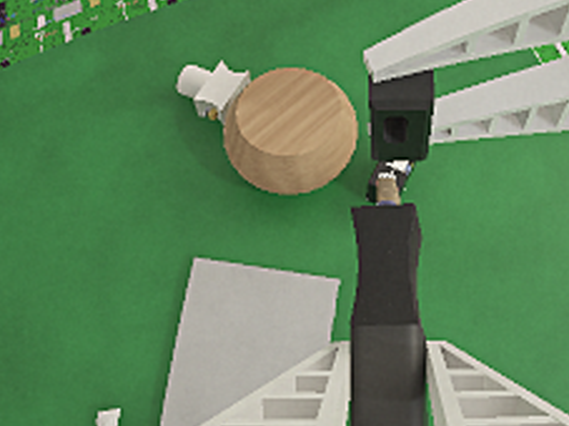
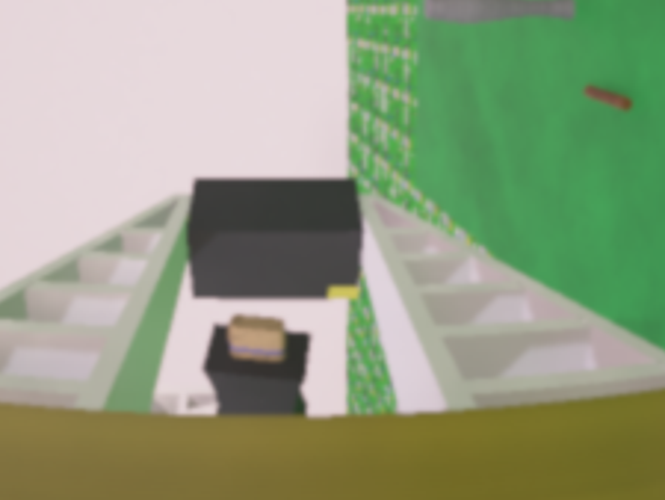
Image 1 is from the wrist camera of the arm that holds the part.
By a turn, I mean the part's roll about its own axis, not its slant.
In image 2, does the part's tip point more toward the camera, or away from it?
toward
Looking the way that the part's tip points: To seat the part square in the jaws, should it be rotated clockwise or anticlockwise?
clockwise
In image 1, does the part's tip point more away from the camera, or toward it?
away
